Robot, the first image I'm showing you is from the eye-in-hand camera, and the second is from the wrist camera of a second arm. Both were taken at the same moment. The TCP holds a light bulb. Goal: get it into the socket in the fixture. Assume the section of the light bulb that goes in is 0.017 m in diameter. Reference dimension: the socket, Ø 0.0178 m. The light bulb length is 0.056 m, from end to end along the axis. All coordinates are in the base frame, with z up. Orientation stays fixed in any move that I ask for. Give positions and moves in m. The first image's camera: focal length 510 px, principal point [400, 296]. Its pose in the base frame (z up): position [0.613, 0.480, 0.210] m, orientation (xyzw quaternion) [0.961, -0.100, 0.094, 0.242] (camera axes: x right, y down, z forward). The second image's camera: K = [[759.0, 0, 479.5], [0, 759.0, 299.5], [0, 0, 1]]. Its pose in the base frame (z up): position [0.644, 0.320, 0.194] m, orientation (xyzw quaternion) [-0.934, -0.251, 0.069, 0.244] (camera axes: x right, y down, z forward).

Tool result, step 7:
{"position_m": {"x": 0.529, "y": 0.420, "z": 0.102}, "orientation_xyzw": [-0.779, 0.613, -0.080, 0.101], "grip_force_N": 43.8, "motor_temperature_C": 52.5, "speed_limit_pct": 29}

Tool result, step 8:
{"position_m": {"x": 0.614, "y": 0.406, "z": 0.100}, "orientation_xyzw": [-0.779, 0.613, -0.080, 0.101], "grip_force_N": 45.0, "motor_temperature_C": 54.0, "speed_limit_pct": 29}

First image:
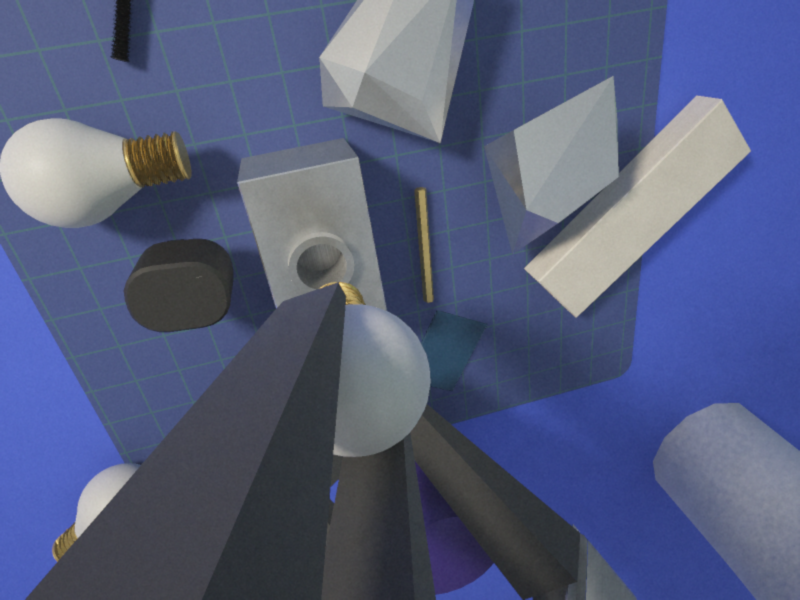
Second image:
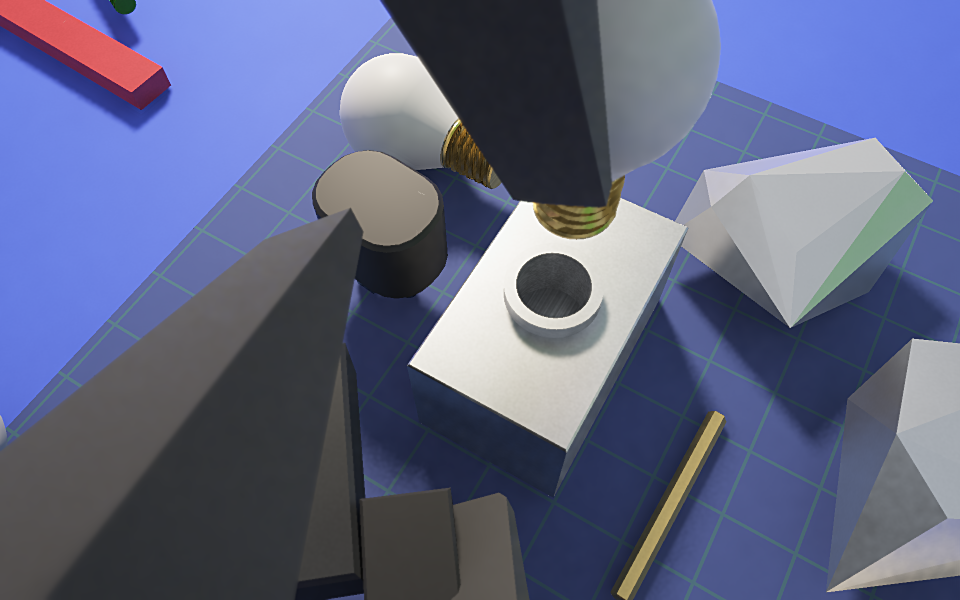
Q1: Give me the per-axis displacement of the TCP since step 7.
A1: {"x": 0.085, "y": -0.014, "z": -0.002}
